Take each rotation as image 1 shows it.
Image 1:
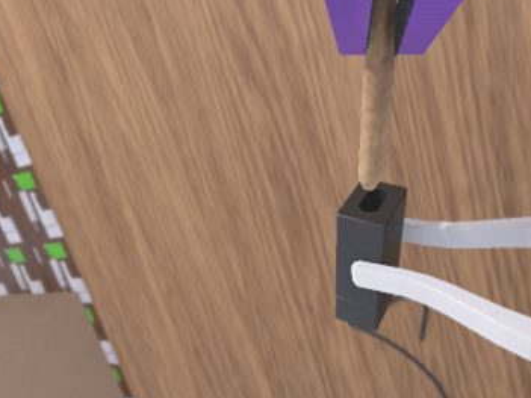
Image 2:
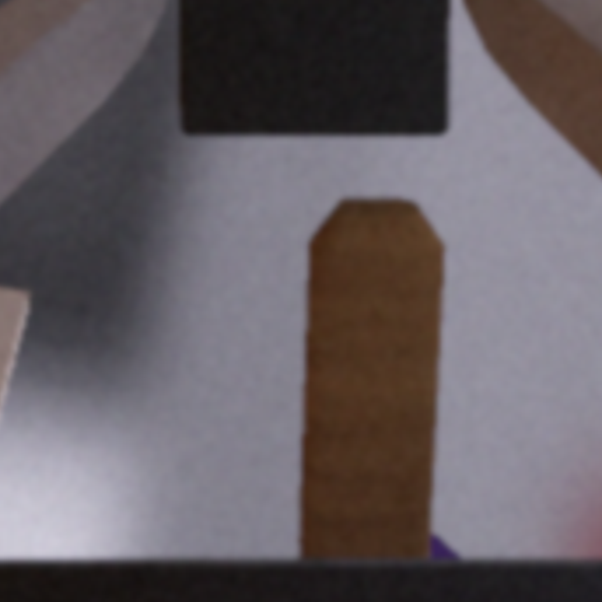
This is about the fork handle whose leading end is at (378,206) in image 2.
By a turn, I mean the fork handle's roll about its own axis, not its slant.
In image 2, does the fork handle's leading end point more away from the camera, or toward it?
Toward
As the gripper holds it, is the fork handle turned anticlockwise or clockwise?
Clockwise
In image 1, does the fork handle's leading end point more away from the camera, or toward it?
Away
